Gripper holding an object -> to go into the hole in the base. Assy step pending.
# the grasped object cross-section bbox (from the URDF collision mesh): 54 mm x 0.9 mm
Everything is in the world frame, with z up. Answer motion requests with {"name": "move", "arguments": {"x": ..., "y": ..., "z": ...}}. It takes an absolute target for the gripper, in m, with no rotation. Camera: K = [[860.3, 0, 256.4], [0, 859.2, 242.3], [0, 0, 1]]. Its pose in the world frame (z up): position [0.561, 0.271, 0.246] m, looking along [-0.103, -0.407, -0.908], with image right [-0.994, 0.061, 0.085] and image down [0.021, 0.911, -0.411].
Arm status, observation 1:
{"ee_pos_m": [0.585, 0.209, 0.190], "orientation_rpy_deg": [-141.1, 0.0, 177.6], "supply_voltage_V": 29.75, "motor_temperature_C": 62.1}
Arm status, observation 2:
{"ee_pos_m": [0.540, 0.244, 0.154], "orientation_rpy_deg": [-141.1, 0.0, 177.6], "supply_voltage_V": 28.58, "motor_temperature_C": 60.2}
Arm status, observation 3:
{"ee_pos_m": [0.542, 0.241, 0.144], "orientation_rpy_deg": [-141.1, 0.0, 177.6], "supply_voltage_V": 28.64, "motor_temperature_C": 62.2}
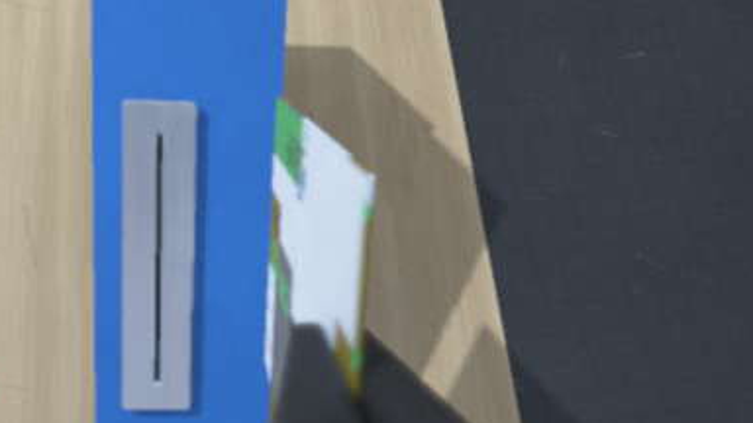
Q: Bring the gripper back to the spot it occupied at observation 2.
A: {"name": "move", "arguments": {"x": 0.540, "y": 0.244, "z": 0.154}}
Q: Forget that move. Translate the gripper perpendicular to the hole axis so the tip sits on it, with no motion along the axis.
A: {"name": "move", "arguments": {"x": 0.565, "y": 0.248, "z": 0.138}}
